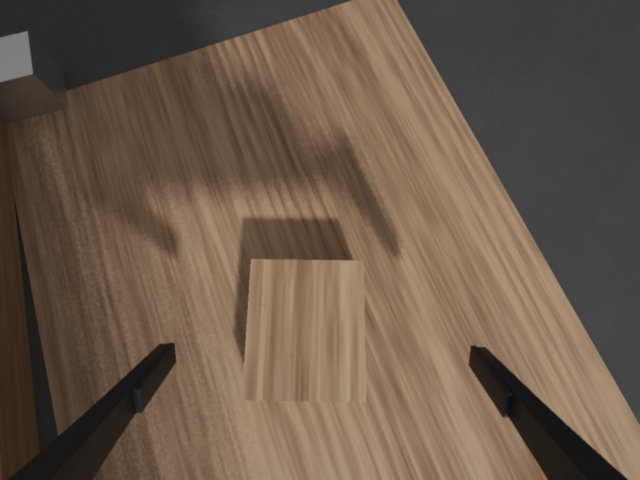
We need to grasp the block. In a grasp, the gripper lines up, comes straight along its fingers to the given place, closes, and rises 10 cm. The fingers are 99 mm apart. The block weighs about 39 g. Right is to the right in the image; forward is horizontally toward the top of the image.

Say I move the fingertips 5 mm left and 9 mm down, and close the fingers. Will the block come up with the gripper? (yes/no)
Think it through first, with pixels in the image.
Open fingertips: (172, 351) and (446, 354)
Their height above the table: 37 mm
Way in: clear.
Between the pads: nothing. They close 12 mm short of it.
Answer: no
